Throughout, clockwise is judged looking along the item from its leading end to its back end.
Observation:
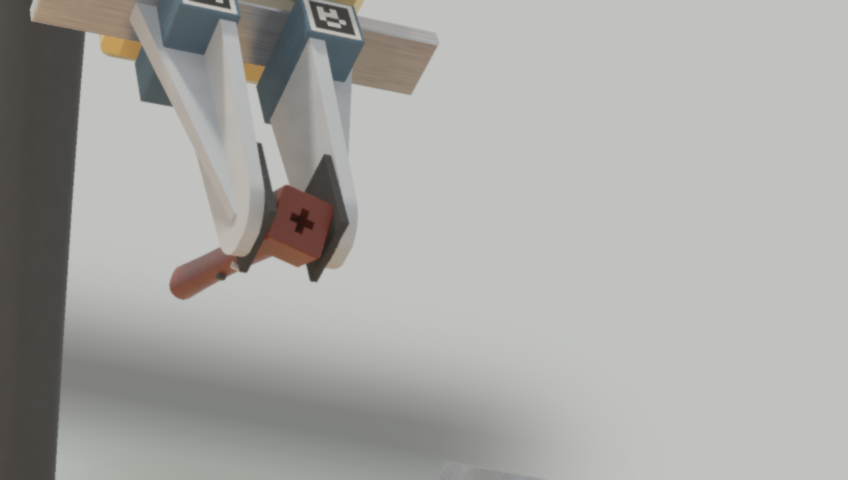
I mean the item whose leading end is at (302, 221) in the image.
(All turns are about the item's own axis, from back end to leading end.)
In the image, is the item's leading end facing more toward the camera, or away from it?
toward
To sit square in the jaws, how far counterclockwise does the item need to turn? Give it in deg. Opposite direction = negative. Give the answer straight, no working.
16
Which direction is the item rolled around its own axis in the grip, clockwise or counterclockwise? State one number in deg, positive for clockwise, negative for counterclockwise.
16
